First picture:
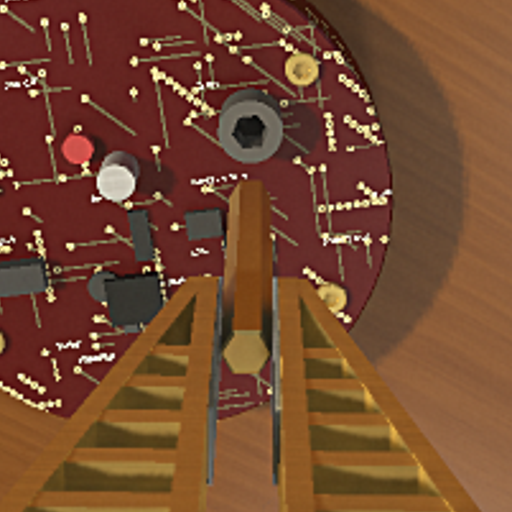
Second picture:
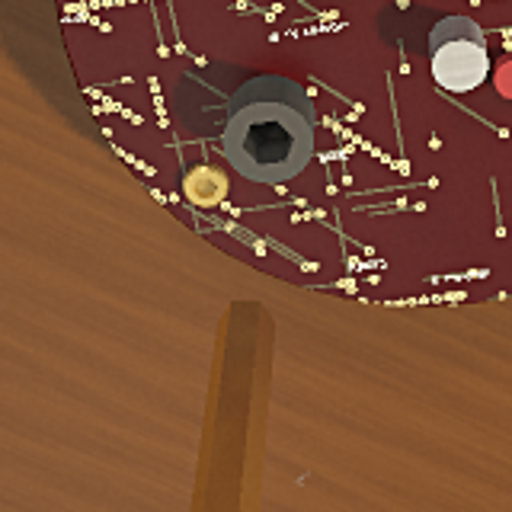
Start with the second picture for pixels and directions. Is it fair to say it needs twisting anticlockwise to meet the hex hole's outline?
Yes

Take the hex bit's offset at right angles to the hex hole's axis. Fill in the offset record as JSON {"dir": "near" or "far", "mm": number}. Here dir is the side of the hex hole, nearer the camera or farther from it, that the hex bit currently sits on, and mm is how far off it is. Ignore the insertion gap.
{"dir": "far", "mm": 2.0}

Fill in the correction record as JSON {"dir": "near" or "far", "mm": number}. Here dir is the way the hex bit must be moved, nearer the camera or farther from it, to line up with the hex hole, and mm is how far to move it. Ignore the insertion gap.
{"dir": "near", "mm": 2.0}

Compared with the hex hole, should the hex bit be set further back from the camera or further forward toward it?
Further forward
